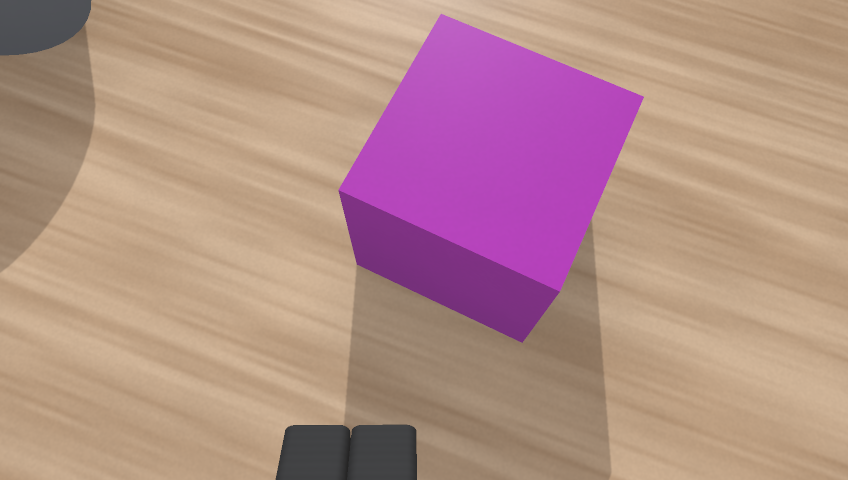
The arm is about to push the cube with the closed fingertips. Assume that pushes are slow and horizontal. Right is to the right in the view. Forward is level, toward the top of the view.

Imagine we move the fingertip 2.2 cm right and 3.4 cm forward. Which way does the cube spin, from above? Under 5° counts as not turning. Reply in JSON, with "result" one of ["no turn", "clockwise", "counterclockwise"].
{"result": "counterclockwise"}

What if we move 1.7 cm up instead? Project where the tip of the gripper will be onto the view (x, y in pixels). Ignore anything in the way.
[342, 439]

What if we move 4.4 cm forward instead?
[360, 202]

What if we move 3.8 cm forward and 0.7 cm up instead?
[356, 215]
